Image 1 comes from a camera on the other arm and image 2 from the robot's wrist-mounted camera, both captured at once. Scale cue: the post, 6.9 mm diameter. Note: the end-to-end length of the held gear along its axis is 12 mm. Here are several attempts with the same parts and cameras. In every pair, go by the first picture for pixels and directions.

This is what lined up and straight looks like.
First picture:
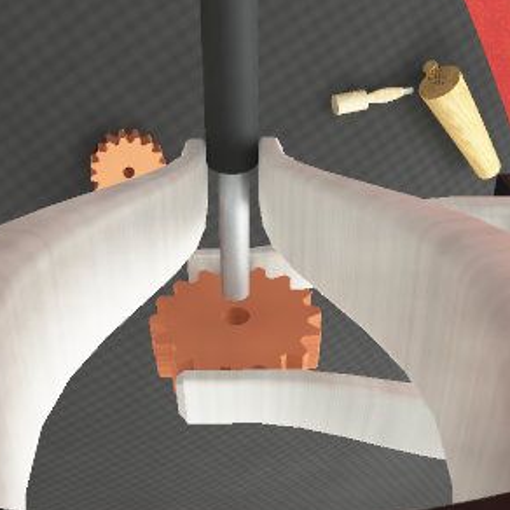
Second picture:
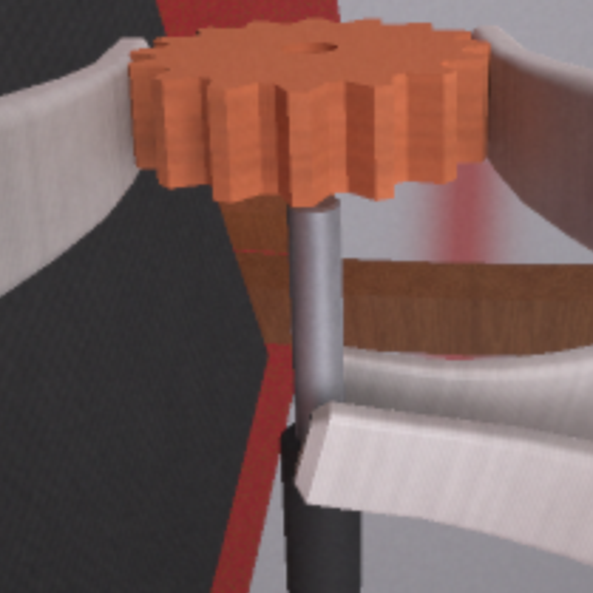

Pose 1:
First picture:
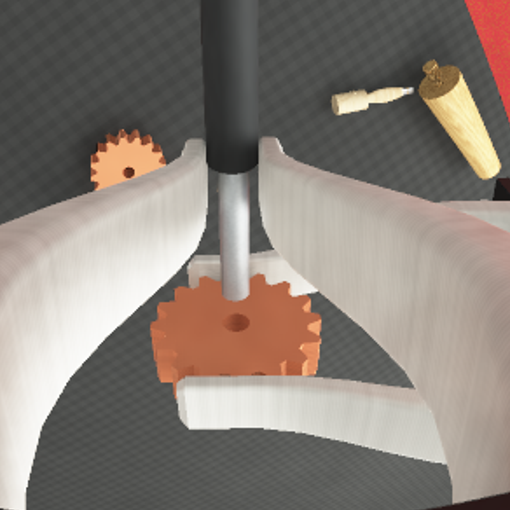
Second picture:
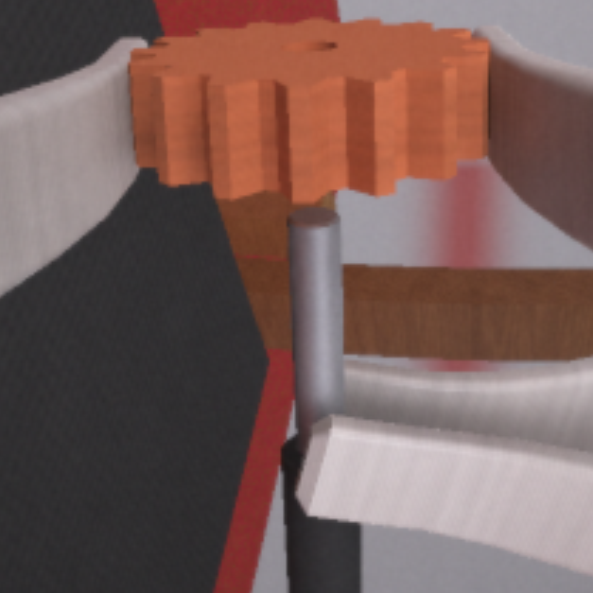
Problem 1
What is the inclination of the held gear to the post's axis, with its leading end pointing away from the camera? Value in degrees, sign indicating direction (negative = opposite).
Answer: 0

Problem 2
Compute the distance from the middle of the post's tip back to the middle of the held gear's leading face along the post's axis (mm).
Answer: 9.8 mm

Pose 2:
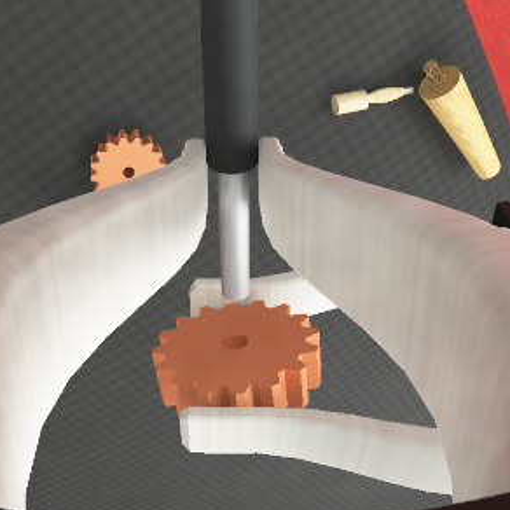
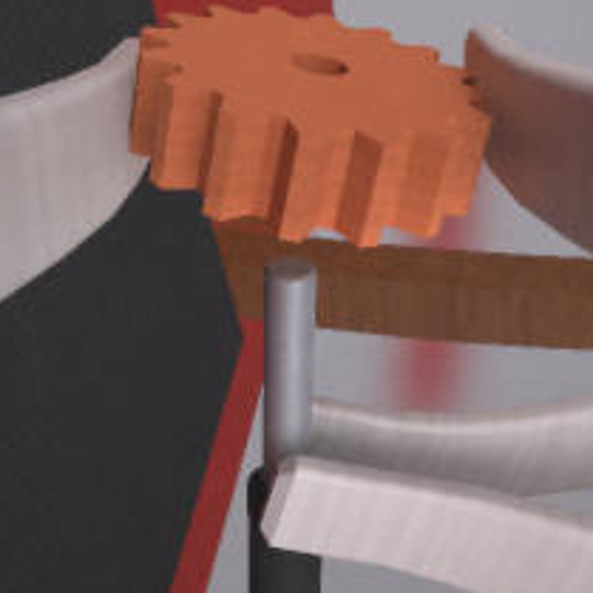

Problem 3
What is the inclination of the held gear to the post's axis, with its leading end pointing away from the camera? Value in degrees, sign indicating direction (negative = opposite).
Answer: 10

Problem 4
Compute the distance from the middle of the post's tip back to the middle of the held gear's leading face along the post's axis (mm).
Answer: 15.7 mm

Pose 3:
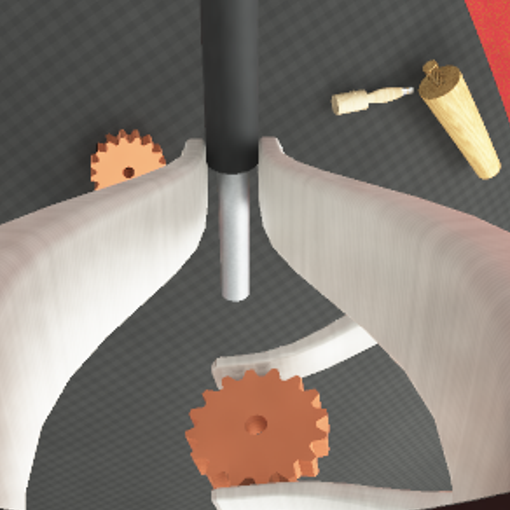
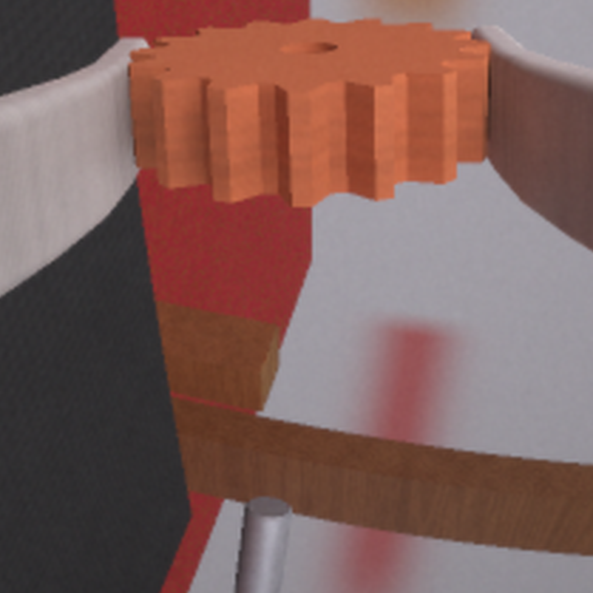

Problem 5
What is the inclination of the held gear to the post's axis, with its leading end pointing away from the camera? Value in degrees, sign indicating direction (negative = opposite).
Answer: -9

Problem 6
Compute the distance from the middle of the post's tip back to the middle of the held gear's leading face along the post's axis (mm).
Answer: 54.8 mm

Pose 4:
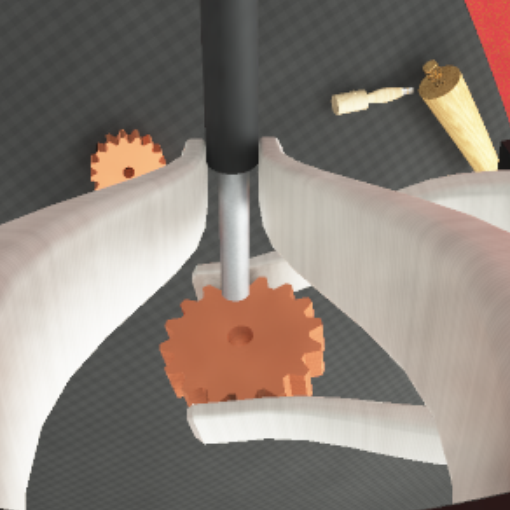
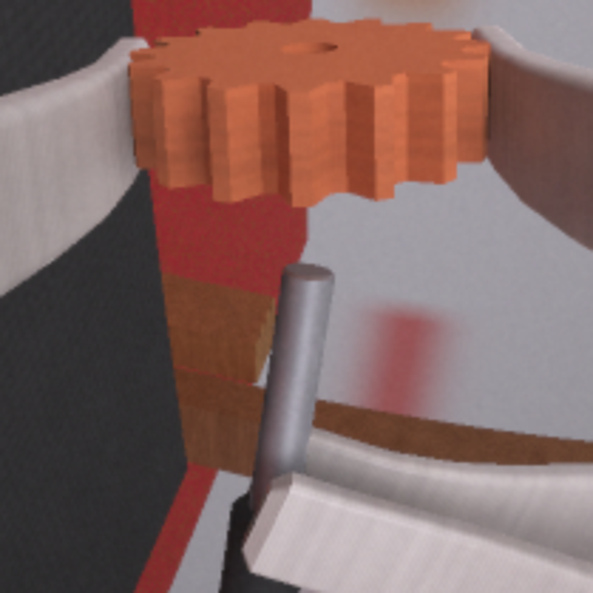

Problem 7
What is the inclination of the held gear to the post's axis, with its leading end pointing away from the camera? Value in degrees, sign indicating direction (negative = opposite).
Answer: -10

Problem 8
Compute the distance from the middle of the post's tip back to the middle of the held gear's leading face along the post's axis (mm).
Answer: 16.6 mm

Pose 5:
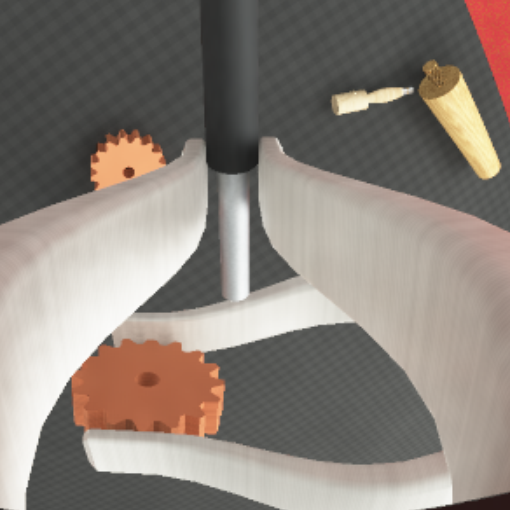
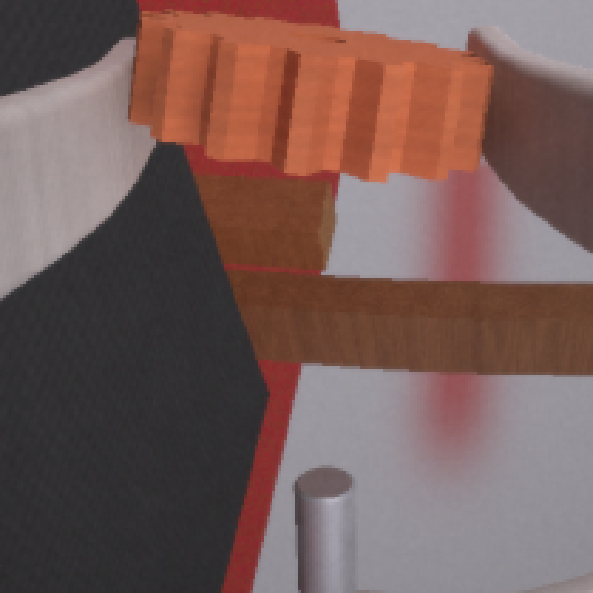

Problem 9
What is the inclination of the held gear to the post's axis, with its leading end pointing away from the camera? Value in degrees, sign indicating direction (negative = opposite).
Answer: 9

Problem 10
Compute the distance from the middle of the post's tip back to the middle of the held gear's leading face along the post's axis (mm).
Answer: 33.7 mm
